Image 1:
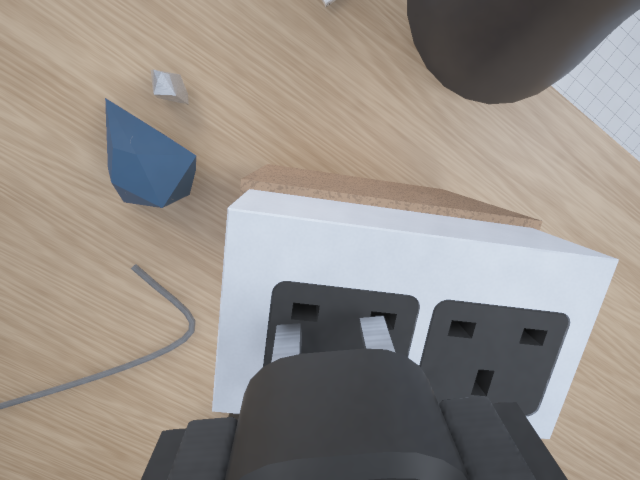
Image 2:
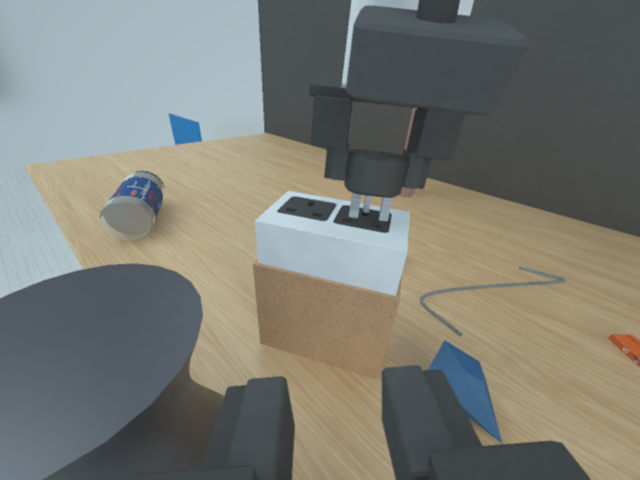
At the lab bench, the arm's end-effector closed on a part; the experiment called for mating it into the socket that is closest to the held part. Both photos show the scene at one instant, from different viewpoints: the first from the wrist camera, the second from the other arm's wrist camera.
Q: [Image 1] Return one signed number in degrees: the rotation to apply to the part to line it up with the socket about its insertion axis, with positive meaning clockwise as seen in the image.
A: 13
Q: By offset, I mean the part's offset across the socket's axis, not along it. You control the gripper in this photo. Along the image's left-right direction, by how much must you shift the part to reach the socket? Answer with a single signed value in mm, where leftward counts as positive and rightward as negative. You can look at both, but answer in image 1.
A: -2.0 mm
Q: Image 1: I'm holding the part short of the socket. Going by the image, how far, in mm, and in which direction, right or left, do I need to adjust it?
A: 2.0 mm, right
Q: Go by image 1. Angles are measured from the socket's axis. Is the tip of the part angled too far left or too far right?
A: Too far right
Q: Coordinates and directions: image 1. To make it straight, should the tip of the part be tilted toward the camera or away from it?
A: The tip should be tilted 7° away from the camera.
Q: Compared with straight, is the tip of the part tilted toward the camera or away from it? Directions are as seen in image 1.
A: The tip is tilted 7° toward the camera.
